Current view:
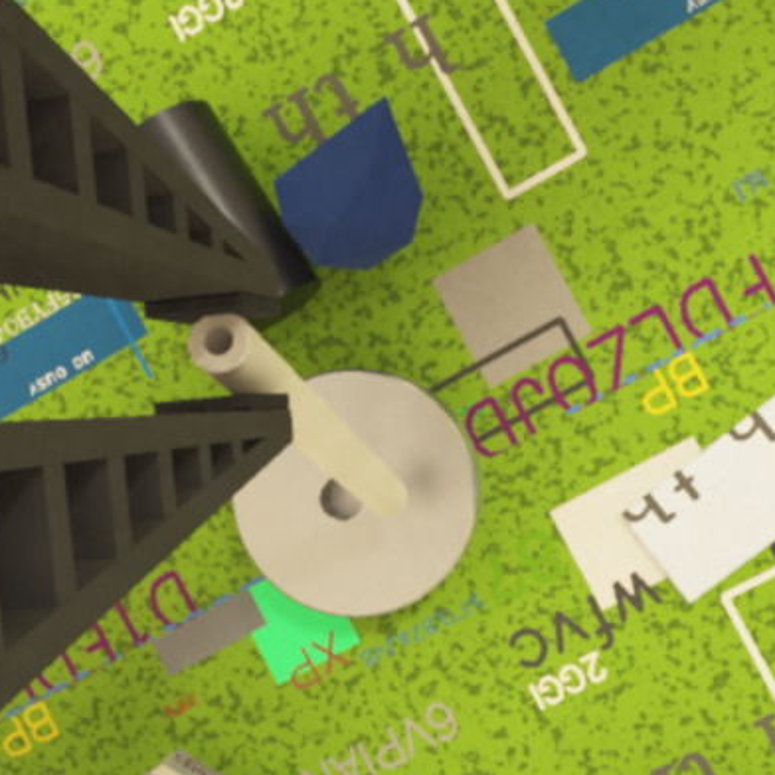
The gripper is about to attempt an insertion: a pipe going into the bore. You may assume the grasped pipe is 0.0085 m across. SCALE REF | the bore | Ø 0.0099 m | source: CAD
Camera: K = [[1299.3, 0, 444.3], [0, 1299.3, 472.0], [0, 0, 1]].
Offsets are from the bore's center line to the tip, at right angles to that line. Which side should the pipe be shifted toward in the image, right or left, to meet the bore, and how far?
Left, 14 mm
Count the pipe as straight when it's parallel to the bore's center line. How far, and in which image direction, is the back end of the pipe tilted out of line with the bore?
2° to the left
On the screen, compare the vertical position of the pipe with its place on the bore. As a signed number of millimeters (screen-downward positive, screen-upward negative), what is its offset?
-2 mm
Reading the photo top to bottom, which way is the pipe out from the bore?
Toward the top
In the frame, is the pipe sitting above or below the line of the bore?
Above
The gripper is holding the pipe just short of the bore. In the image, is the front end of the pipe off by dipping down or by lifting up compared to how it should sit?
down
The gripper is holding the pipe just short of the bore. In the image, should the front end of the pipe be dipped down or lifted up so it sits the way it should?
up
